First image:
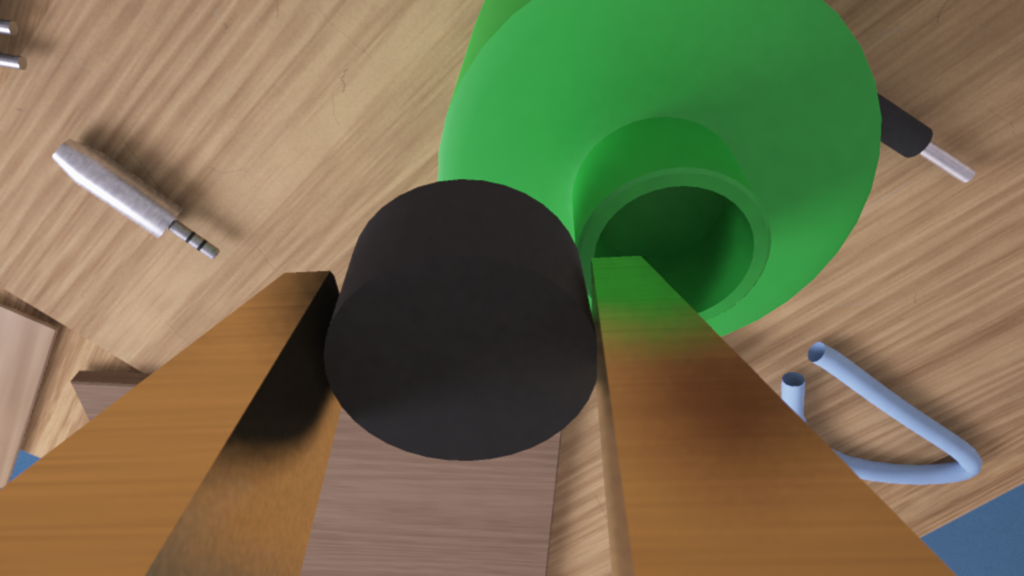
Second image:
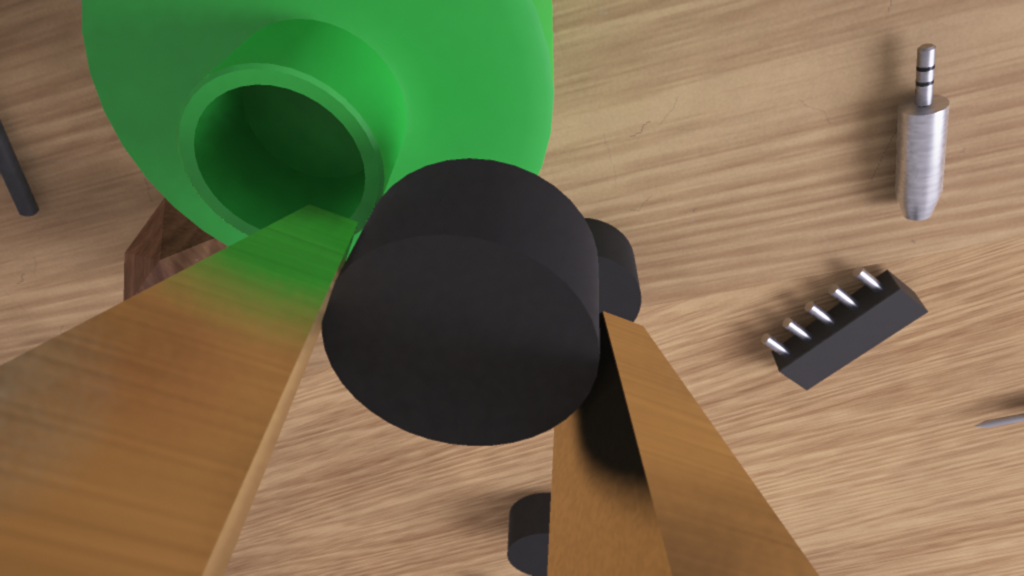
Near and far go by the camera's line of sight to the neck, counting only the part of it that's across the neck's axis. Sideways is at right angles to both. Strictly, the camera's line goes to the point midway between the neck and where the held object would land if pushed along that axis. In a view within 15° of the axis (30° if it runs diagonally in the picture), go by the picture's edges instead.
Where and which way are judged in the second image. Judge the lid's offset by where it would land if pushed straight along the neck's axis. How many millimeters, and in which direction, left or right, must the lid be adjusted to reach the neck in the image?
28.8 mm, left
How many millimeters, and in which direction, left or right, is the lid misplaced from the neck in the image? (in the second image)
28.8 mm, right
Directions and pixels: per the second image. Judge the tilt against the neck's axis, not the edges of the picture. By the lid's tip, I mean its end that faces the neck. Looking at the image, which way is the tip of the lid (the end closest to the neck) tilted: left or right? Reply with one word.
right
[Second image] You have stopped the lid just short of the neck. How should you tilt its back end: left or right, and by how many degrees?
Right, 3.6°
